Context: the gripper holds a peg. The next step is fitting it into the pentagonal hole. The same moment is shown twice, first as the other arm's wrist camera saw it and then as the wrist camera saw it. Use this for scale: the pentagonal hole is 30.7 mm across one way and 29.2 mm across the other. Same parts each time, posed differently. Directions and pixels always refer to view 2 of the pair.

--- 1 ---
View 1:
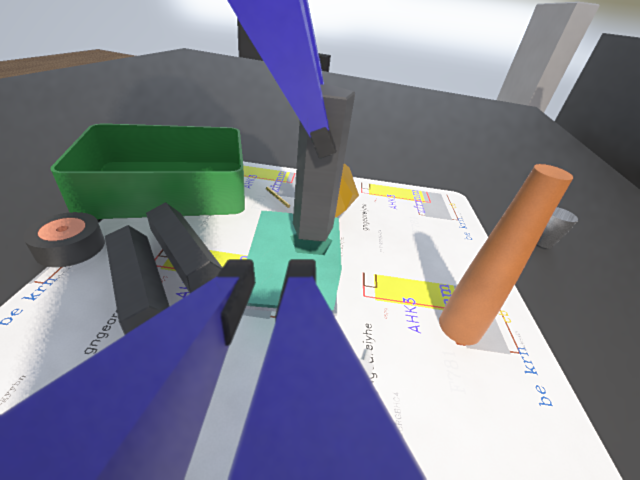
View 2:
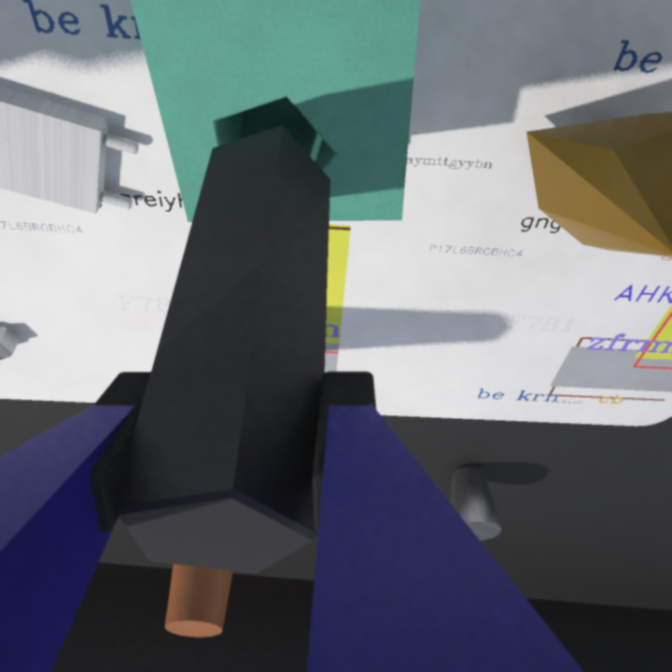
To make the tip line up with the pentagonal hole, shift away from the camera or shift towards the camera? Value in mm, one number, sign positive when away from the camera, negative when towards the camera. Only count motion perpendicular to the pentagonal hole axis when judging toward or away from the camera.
0.0
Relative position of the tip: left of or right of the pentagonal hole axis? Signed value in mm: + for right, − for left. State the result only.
0.0
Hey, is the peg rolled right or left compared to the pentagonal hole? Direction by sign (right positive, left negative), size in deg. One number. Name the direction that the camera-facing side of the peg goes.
0
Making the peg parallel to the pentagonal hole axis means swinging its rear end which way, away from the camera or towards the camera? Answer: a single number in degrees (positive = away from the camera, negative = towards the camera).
0
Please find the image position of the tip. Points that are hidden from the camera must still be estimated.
(268, 178)
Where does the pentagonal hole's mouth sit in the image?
(272, 155)
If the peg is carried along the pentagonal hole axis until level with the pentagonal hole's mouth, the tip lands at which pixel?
(272, 155)
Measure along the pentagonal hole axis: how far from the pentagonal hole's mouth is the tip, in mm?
10.1 mm

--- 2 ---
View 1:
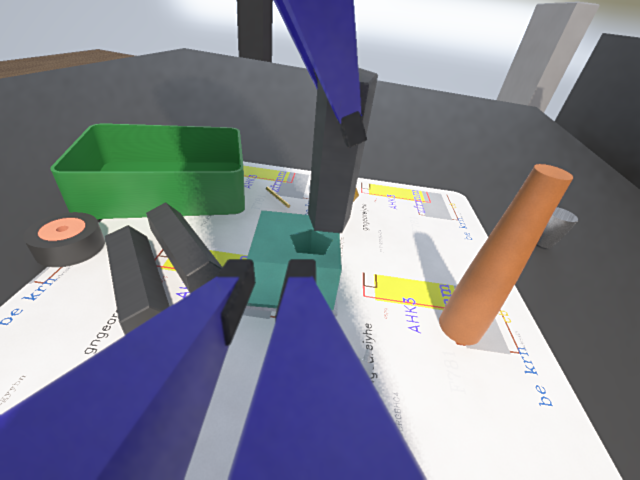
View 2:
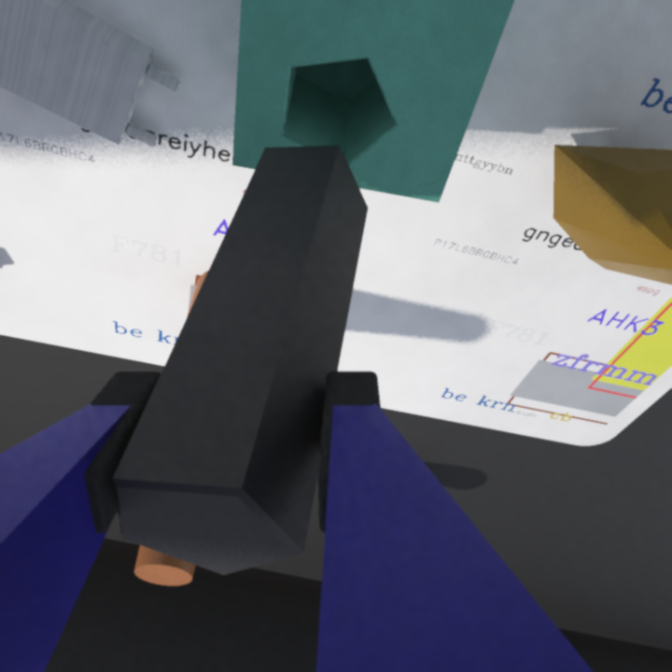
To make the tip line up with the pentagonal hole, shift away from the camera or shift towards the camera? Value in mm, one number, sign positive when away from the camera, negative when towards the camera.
-9.4
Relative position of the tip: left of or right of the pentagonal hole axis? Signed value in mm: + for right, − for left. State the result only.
-4.5
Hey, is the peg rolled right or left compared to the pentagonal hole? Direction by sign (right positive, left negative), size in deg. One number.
1
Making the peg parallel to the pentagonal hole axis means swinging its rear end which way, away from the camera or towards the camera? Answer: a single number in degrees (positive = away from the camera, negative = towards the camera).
1
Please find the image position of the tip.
(309, 190)
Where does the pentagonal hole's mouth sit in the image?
(336, 113)
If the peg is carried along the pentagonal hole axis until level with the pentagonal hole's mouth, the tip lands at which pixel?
(315, 144)
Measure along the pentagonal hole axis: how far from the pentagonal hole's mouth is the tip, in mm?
21.9 mm

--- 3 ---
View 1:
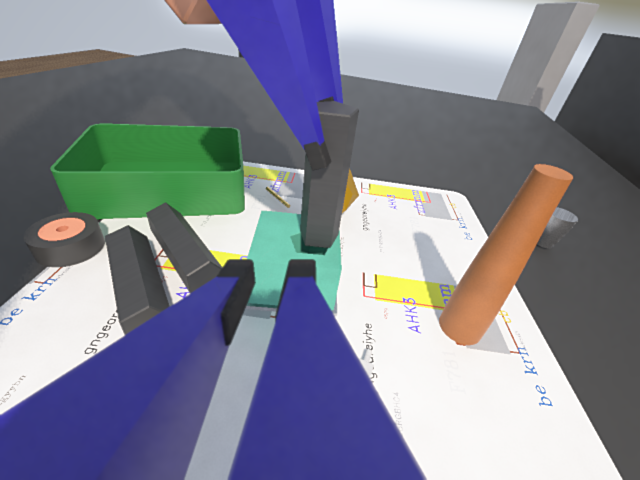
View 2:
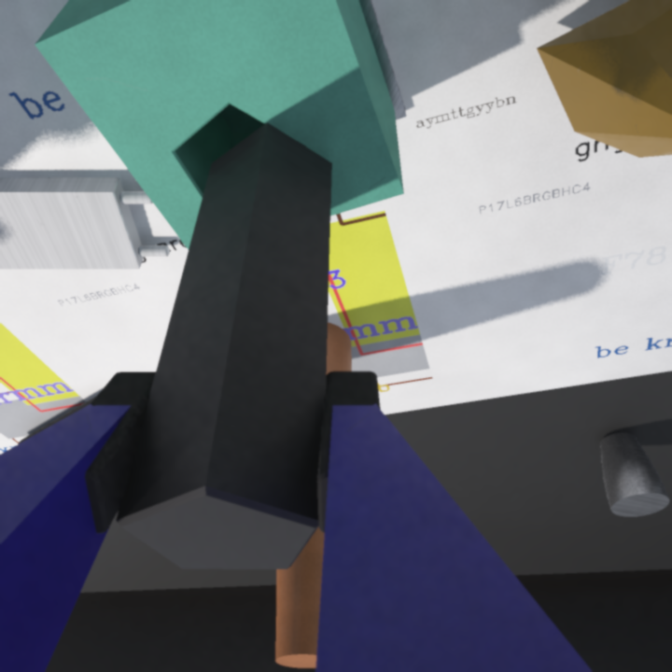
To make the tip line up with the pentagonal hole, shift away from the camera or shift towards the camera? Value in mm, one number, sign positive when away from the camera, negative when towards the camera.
-0.9
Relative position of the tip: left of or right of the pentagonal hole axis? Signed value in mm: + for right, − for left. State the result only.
7.9
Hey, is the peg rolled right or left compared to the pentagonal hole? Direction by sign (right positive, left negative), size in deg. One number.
2
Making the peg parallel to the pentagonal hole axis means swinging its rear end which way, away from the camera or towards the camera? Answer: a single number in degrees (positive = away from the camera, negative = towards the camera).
1
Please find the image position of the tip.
(273, 178)
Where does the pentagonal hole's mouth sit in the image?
(242, 167)
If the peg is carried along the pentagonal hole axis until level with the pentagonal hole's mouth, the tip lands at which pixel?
(273, 177)
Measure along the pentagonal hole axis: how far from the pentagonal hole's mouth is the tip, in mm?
0.3 mm

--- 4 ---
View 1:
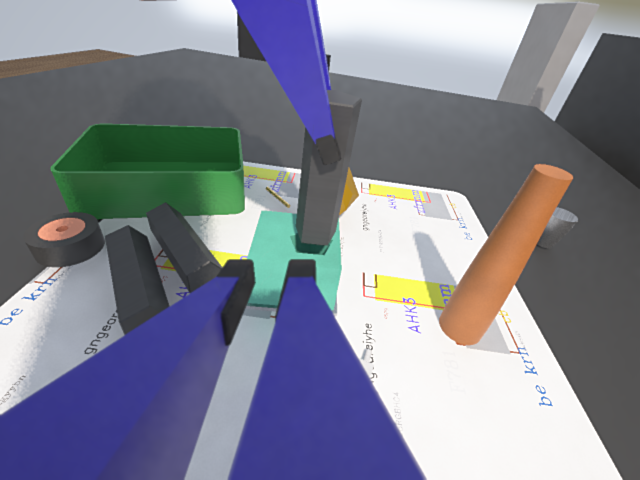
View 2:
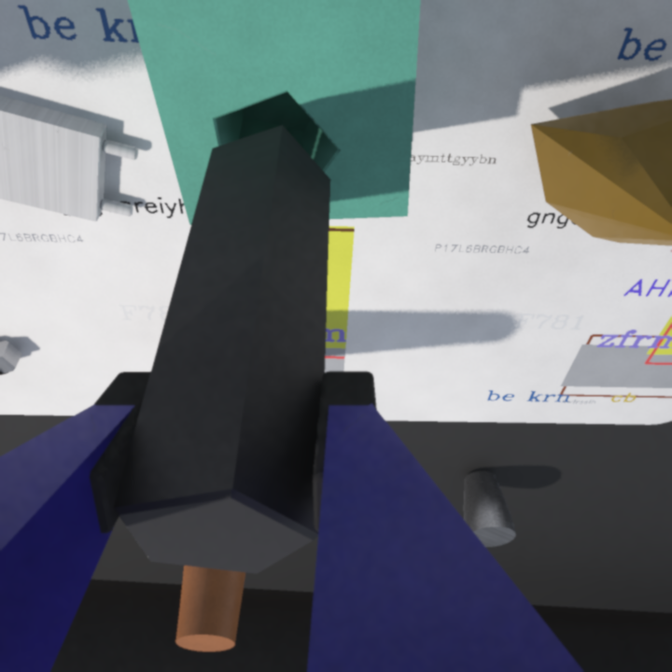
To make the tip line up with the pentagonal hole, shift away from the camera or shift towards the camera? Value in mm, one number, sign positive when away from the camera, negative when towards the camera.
-2.3
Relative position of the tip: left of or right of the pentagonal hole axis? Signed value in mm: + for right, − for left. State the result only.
-0.5
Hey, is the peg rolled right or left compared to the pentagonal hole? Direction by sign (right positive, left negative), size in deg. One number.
1
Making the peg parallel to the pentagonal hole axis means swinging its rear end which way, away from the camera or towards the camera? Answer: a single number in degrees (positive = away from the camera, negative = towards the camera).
-1
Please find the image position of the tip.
(268, 178)
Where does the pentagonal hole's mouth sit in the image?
(274, 153)
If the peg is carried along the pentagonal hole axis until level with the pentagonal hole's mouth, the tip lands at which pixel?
(271, 160)
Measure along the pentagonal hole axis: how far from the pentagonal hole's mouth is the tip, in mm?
8.0 mm
